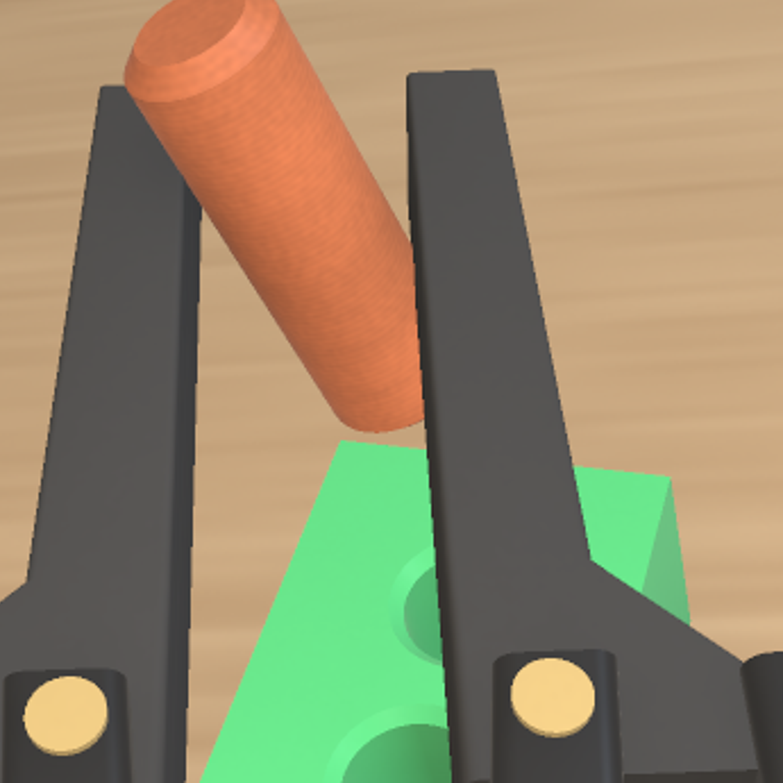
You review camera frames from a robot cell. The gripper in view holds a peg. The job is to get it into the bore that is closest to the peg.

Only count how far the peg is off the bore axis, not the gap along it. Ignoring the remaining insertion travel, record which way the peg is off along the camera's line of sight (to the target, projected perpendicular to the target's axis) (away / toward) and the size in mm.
Toward, 5.1 mm
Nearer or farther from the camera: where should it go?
farther
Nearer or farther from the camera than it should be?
nearer
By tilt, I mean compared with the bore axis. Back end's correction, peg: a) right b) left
a
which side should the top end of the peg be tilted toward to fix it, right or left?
right
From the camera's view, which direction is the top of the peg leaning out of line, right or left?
Left
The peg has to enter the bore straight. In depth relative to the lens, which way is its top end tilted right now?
Away from the lens
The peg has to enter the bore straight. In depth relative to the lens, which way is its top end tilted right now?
Away from the lens
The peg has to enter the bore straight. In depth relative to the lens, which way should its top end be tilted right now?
Toward the lens
